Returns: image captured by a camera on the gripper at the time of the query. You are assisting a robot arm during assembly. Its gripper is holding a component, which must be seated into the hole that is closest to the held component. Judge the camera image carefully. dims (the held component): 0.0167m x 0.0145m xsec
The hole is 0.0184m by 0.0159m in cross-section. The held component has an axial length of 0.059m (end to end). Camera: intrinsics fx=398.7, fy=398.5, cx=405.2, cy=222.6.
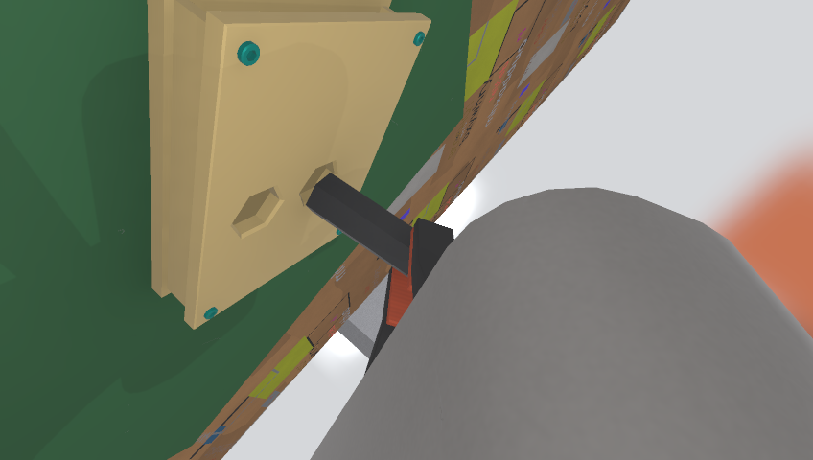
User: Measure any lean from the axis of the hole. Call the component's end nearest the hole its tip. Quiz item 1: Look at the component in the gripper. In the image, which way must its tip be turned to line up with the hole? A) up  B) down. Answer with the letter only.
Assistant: A
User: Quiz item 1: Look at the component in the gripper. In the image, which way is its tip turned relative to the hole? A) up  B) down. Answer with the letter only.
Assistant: B
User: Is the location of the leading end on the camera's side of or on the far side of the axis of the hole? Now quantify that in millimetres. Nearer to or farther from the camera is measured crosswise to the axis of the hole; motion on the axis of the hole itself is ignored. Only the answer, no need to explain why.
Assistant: far side, 3.1 mm
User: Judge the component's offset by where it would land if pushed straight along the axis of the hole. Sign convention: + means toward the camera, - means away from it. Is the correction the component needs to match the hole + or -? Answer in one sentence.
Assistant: The correction is +.
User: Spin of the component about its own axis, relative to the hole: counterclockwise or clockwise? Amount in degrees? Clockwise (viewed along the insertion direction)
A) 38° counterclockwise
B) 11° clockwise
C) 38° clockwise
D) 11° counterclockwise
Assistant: D
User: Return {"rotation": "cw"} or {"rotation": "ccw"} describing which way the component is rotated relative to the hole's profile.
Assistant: {"rotation": "ccw"}
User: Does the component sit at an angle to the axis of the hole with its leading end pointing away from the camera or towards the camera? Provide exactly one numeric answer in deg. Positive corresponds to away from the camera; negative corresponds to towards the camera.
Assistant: -4
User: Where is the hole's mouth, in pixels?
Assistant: (319, 183)
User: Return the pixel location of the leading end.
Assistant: (320, 192)
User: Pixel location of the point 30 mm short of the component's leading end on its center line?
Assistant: (388, 238)
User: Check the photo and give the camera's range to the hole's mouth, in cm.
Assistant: 14.5 cm
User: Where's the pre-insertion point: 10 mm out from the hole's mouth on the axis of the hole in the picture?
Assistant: (340, 200)
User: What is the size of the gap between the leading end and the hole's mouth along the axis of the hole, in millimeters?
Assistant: 1.0 mm
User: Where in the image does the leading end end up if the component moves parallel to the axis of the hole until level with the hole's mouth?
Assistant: (318, 190)
